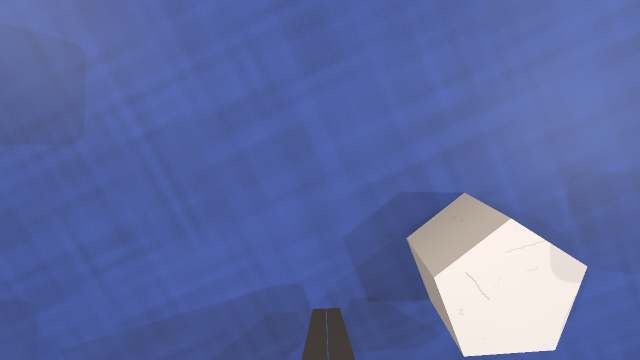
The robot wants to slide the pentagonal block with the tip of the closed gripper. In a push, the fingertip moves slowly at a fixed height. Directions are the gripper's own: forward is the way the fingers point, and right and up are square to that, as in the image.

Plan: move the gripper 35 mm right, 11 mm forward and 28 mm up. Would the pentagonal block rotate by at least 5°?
Yes.
